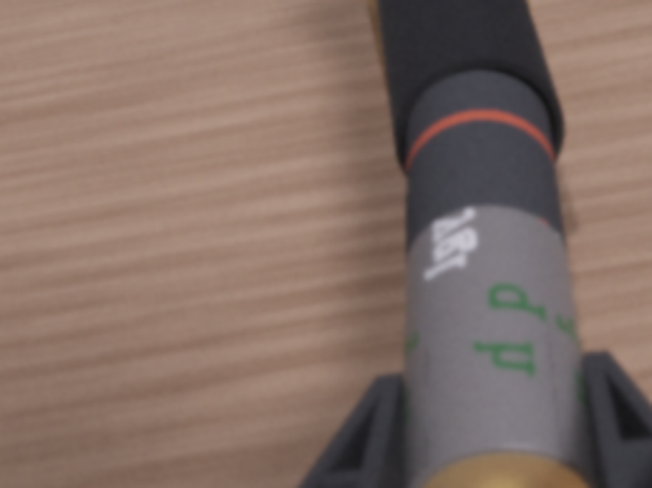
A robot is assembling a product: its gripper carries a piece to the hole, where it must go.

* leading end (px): [478, 133]
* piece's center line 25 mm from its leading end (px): [485, 241]
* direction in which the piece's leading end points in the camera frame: [-0.04, -0.74, 0.67]
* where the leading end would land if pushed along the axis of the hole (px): [477, 129]
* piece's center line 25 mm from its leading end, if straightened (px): [500, 235]
